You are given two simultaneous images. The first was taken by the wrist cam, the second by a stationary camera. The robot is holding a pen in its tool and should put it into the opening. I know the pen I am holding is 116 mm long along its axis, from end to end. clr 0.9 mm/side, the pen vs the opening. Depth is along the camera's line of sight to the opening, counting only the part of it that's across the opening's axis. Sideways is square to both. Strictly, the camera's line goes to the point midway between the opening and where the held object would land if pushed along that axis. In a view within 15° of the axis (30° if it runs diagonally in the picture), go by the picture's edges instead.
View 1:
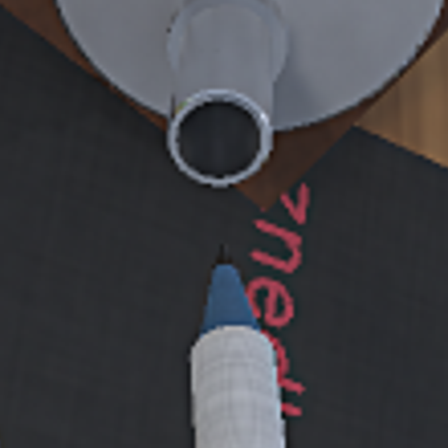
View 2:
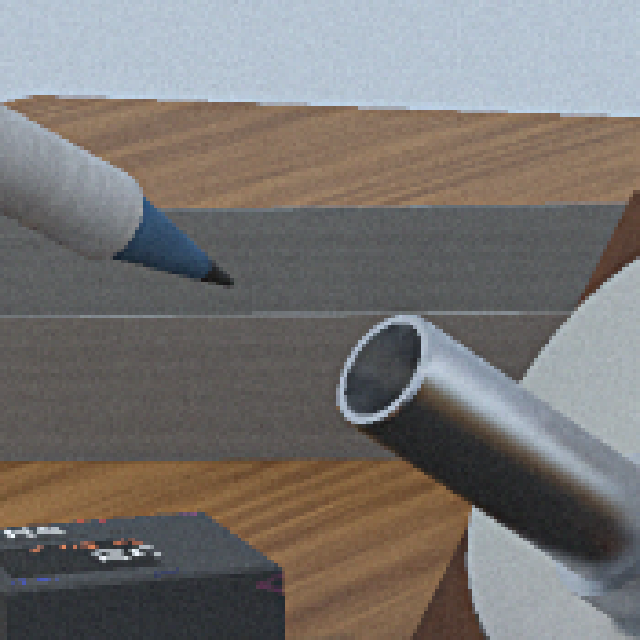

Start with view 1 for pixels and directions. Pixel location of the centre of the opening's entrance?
(218, 139)
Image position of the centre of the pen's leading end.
(222, 247)
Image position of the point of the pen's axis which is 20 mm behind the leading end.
(232, 355)
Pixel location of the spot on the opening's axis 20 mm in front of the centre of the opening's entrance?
(213, 199)
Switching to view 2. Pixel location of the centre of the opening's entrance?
(382, 369)
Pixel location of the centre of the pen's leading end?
(230, 283)
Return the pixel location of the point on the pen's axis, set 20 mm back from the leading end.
(108, 217)
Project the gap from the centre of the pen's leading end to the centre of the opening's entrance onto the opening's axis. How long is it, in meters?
0.025 m
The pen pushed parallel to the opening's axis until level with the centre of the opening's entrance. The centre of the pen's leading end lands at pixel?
(393, 392)
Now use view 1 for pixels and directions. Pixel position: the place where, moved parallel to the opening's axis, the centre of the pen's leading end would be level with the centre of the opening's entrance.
(228, 167)
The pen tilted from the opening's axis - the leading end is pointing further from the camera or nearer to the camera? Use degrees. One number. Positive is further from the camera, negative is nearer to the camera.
-12
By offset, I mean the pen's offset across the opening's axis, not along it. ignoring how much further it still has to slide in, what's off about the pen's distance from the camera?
it's too far
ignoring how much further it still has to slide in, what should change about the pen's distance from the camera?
make it closer
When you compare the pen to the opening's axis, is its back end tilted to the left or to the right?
right
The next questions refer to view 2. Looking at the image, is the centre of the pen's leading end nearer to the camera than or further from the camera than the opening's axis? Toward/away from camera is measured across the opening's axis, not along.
nearer
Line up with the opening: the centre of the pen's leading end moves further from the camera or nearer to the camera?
further
